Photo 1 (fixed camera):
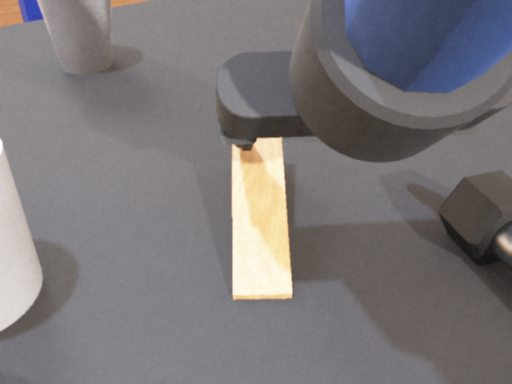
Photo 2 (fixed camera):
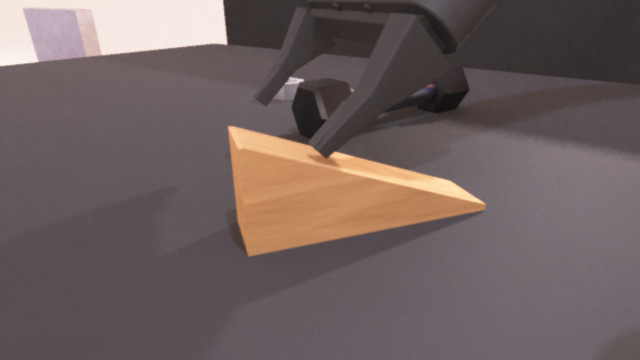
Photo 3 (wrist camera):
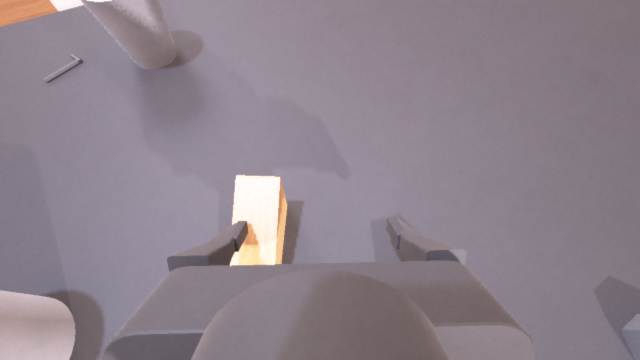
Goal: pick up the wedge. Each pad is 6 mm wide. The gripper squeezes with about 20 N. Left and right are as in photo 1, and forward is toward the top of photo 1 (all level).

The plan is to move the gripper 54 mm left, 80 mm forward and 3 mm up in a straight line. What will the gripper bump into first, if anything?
The wedge
